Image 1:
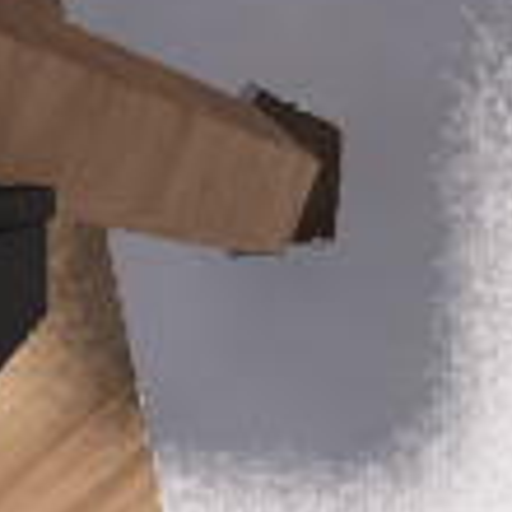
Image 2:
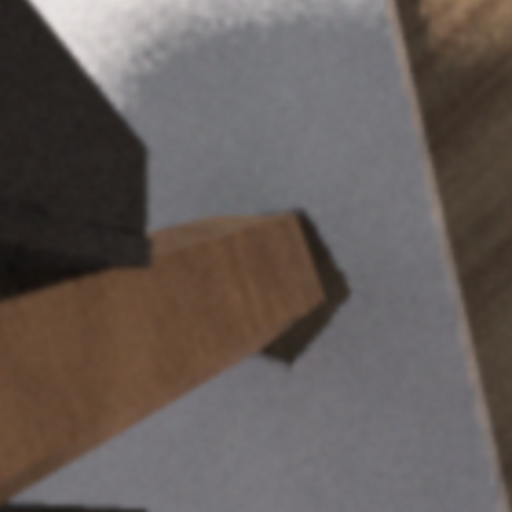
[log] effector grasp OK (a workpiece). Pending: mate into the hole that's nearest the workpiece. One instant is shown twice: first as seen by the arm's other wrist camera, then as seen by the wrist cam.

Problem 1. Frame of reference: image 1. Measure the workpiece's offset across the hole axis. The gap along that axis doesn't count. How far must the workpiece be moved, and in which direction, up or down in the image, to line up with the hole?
1 mm up
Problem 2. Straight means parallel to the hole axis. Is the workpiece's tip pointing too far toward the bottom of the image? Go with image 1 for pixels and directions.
Yes
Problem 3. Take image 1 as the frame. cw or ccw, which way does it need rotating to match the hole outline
ccw
